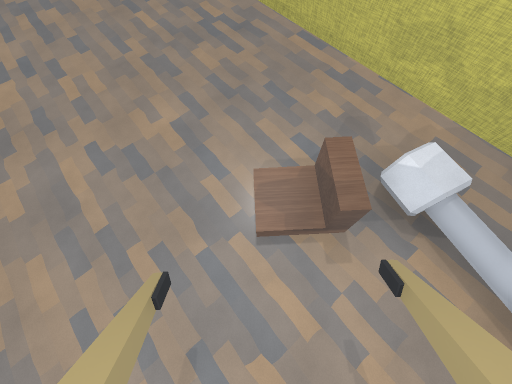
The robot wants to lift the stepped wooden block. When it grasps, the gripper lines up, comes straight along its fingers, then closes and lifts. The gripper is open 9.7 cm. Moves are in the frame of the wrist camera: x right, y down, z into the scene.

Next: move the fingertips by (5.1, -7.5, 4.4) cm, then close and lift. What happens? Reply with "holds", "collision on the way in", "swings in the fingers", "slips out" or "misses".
misses
